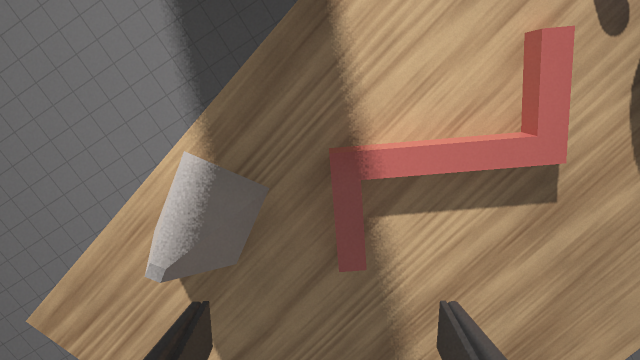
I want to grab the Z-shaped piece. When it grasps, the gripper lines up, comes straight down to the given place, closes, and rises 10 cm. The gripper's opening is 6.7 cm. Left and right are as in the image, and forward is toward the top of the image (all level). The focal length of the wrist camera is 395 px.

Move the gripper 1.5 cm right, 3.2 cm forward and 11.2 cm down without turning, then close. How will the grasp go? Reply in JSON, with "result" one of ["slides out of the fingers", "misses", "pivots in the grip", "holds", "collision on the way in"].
{"result": "collision on the way in"}

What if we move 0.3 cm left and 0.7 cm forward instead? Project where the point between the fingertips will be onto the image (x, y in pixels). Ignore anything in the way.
[315, 303]

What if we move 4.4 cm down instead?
[324, 259]
